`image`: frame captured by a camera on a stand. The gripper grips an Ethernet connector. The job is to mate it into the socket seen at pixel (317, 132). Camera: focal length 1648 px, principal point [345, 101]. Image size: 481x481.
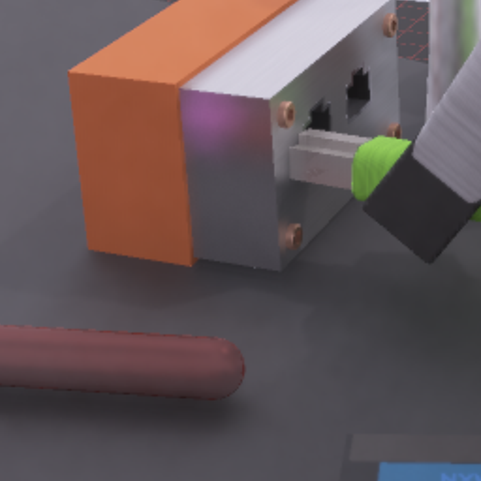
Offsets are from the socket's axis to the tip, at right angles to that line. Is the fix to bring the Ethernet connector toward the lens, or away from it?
Away from the lens, 8 mm.

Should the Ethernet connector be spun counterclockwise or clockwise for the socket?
Counterclockwise

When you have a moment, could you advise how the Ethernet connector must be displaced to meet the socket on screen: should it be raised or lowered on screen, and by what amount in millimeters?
Raised, 5 mm

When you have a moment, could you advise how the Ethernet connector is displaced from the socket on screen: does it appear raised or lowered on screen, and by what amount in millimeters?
Lowered, 5 mm

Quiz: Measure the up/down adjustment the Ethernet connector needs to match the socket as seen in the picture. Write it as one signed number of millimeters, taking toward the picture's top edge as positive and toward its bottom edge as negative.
+5 mm
